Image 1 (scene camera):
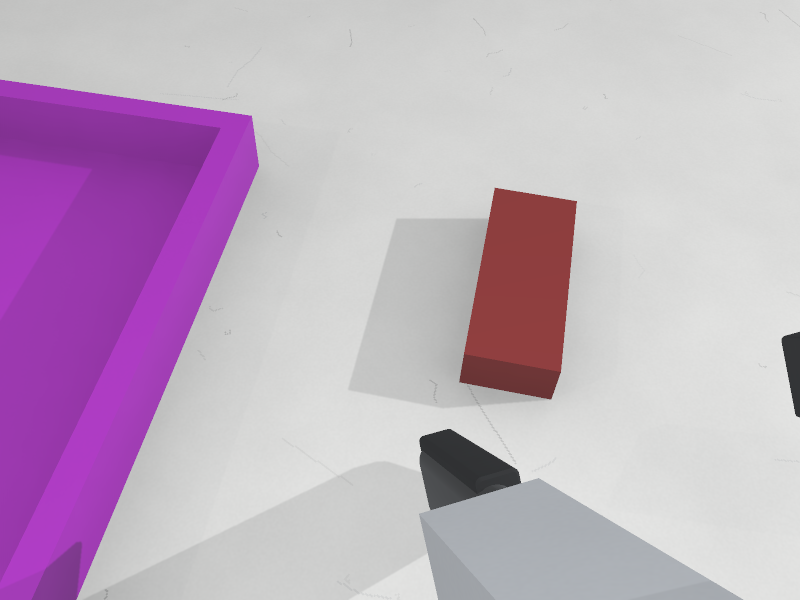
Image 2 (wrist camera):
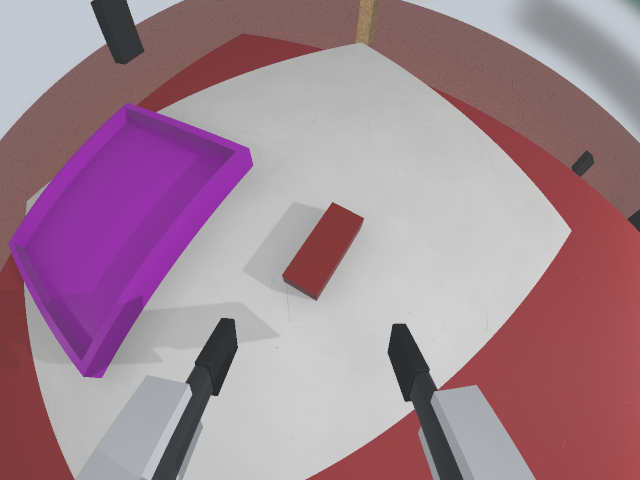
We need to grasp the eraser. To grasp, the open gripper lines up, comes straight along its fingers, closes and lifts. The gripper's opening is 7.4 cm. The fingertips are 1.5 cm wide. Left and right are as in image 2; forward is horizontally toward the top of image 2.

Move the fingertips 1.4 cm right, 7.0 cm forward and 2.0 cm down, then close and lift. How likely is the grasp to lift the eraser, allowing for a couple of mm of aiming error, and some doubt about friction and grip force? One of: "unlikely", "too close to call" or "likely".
too close to call

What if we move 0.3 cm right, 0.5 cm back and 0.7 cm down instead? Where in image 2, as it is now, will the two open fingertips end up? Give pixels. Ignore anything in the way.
[245, 346] and [392, 349]

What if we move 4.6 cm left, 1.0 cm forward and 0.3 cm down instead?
[161, 308] and [295, 320]

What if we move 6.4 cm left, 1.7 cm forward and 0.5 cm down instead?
[139, 294] and [260, 306]

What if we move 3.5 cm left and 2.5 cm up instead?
[147, 318] and [317, 334]
